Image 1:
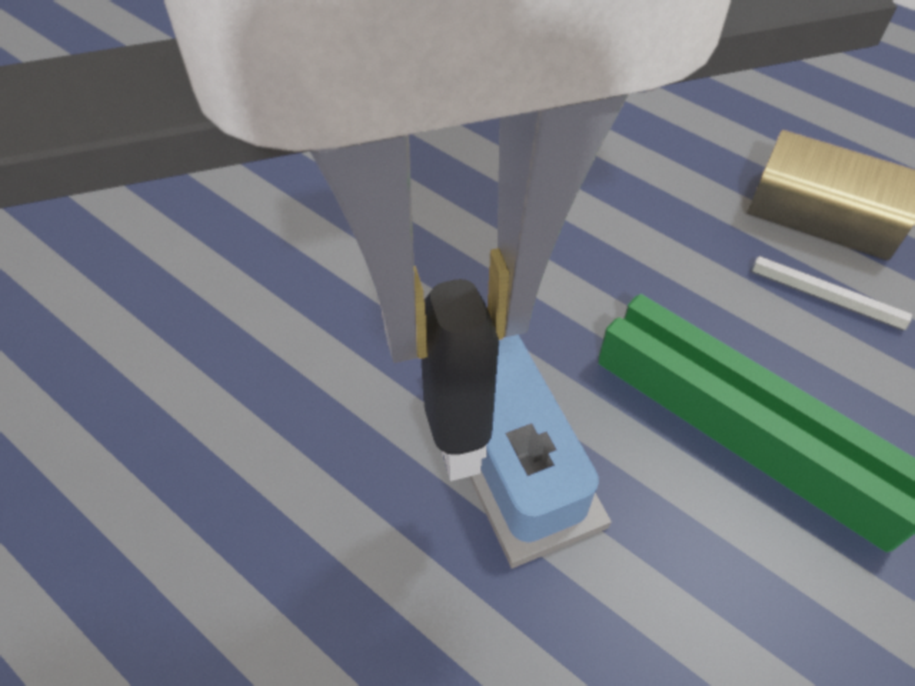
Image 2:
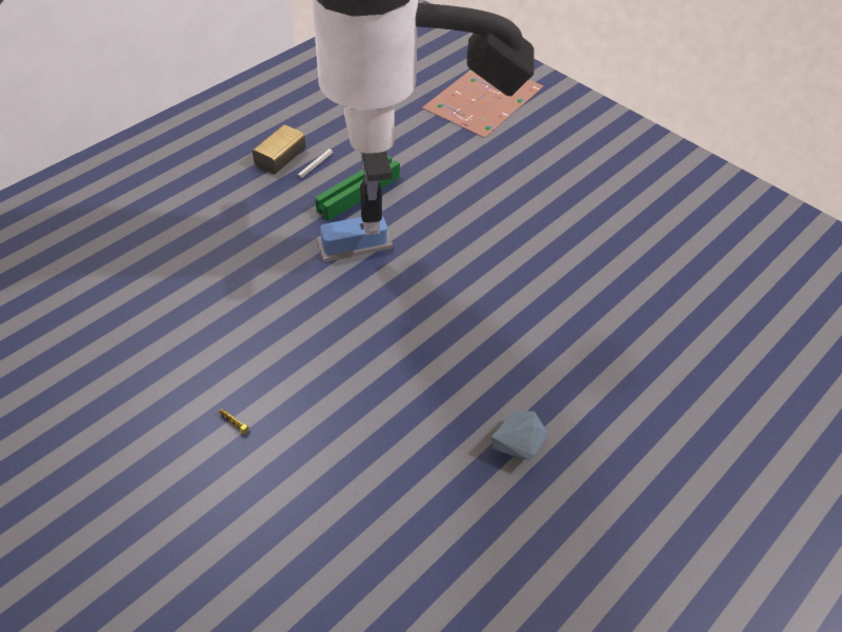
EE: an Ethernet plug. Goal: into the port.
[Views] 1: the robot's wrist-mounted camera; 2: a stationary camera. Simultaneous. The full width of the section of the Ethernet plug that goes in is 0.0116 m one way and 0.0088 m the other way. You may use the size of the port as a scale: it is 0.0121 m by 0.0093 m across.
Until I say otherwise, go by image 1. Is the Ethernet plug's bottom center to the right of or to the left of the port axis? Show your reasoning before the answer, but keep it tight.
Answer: Bottom at (457, 454), port at (529, 449)
Gap along the axis ≈ 9.4 mm
Pushed straight in, it lands at (457, 473)
Its miss has a component of 69.6 px to the left
Scale that way ≈ 4.41 px/mm
Offset = 69.6 / 4.41 = 15.8 mm
=> left
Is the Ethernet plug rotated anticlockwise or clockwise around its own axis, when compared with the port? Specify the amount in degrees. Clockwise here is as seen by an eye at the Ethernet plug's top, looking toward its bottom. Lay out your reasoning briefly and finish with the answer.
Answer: Across its bottom, its midline runs from (438, 459) to (477, 449)
Matched to the port, that would run from (438, 461) to (476, 446)
So it's rolled about 7° clockwise
=> 7° clockwise
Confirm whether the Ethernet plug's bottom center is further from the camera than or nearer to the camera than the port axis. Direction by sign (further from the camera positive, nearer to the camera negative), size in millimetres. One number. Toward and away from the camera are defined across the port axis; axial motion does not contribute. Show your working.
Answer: Image 1: bottom at (457, 454), port at (529, 449)
Image 2: bottom at (372, 231), port at (367, 225)
Let g be the gap along the axis, d the offset away from image 1's camera, and s the offset to the right in image 1
s ≈ -15.8 mm
In image 1 it looks -3.7 mm out along the axis: 0.47 g + 0.88 d + 0.08 s = -3.7
In image 2 it looks -5.1 mm out along the axis: 0.72 g + 0.18 d + 0.67 s = -5.1
Solving: g = 9.6 mm, d = -7.9 mm
=> -7.9
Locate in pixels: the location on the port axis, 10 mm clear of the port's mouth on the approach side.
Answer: (533, 427)
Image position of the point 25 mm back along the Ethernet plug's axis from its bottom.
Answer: (457, 393)
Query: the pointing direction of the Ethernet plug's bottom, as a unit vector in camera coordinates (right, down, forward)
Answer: [0.00, 0.57, 0.82]
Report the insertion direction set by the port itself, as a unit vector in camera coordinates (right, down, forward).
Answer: [0.00, 0.57, 0.82]
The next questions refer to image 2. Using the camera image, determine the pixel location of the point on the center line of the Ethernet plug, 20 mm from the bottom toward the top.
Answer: (371, 212)
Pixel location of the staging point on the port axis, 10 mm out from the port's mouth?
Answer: (367, 216)
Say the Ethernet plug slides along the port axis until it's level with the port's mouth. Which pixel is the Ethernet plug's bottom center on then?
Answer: (372, 240)
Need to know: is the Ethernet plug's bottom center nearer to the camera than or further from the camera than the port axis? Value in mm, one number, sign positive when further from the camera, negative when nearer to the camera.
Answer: -17.2
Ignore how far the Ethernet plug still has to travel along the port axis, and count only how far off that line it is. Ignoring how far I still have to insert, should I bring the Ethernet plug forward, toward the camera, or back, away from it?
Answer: I should bring it back.
